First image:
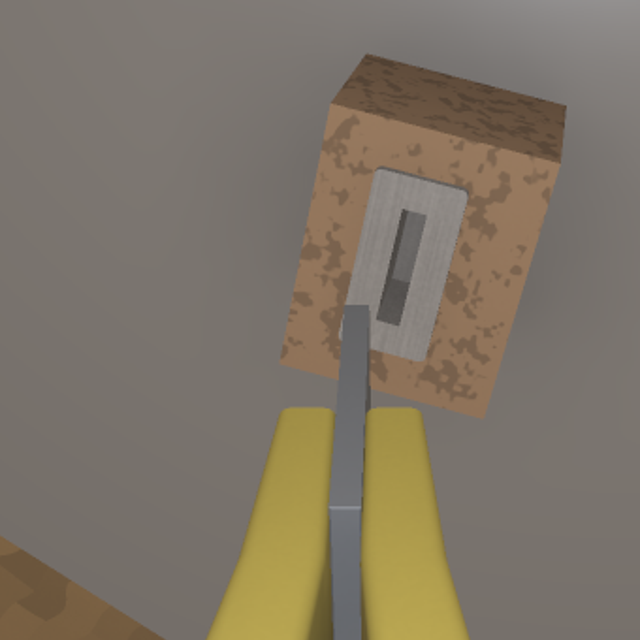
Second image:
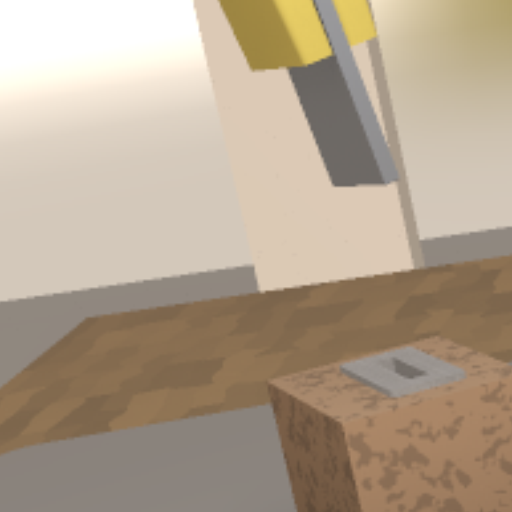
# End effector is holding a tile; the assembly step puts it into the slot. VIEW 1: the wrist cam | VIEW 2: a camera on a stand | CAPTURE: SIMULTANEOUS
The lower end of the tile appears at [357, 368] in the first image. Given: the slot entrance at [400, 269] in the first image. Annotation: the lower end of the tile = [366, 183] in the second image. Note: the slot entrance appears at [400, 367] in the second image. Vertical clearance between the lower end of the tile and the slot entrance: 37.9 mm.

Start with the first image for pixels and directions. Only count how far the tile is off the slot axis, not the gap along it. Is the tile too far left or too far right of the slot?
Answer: left

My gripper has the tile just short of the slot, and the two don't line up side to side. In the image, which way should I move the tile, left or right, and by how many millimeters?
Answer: Right, 1 mm

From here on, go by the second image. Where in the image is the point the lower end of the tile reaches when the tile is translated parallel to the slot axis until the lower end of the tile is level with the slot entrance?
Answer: [405, 367]

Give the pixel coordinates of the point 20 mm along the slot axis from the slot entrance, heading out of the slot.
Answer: [380, 271]

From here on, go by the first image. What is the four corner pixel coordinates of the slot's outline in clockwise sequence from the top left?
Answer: [402, 208], [427, 215], [399, 326], [375, 320]

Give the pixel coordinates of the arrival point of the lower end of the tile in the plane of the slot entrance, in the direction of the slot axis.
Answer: [397, 263]

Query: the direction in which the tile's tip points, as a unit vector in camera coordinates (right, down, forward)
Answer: [0.00, -0.51, 0.86]

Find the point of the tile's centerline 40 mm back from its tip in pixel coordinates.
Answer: [348, 550]

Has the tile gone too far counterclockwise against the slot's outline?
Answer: Yes

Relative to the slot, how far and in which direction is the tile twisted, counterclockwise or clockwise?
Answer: It's twisted 12° counterclockwise.

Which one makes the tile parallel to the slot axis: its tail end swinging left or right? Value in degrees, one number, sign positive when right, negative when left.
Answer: -9

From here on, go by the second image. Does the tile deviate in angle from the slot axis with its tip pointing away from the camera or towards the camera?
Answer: Away

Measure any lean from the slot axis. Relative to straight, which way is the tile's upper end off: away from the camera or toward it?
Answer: Its upper end is off toward the camera.
